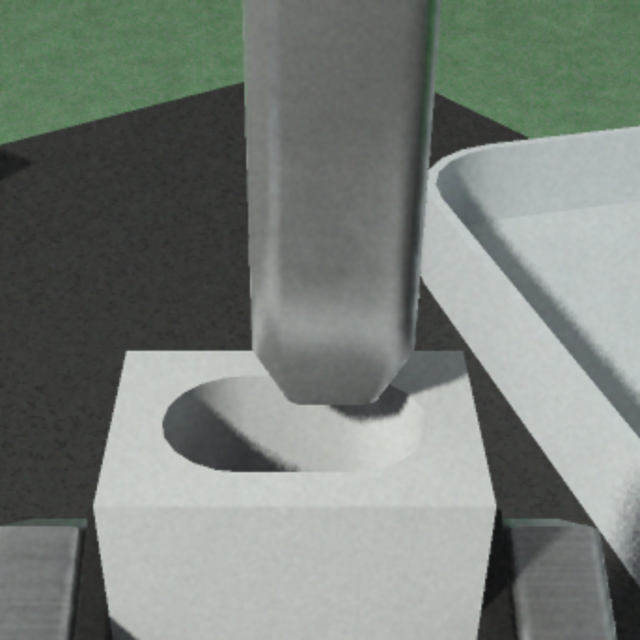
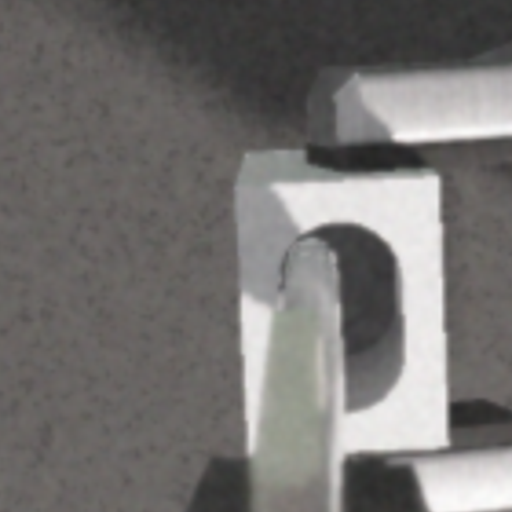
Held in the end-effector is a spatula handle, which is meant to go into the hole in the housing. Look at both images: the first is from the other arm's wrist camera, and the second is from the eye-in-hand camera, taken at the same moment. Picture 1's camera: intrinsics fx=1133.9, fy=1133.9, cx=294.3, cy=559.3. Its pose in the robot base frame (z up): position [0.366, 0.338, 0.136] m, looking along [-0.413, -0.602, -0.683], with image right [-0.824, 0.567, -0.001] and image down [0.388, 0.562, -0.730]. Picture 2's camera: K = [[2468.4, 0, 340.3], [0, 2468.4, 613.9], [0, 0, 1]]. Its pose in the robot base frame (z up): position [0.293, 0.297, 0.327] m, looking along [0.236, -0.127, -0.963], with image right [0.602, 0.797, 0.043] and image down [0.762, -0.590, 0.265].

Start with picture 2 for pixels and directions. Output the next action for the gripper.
Move the spatula handle 2.8 mm right and 2.6 mm toward the bottom of the picture. Then push it straight in.
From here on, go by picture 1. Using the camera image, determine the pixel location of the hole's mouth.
[294, 421]
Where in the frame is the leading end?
[332, 394]
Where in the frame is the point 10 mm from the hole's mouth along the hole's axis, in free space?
[294, 295]
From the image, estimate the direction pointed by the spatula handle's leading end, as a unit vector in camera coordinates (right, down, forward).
[0.00, 0.75, 0.66]
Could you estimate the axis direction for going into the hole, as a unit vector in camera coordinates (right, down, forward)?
[0.00, 0.75, 0.66]
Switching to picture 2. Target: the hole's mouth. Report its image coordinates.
[342, 318]
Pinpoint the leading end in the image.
[313, 292]
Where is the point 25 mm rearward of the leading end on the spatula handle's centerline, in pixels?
[313, 333]
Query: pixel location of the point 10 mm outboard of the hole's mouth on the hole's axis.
[343, 334]
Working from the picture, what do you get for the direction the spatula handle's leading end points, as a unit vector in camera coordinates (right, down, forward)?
[-0.01, -0.27, 0.96]
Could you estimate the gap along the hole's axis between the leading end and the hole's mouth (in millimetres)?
0.6
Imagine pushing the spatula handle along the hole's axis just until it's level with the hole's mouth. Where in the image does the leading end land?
[313, 291]
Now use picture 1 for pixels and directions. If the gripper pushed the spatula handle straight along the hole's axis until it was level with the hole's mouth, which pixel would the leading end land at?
[331, 400]
